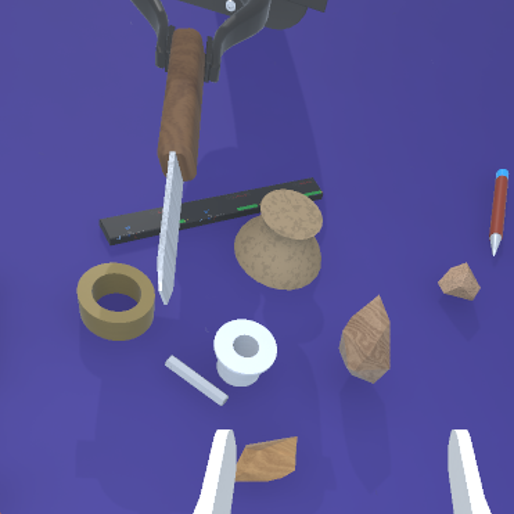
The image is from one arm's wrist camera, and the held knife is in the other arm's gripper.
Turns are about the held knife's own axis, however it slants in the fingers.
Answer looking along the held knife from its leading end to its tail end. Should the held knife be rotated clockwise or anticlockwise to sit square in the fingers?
Clockwise

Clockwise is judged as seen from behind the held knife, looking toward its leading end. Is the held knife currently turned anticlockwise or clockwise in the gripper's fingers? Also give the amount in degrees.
Clockwise, 17°
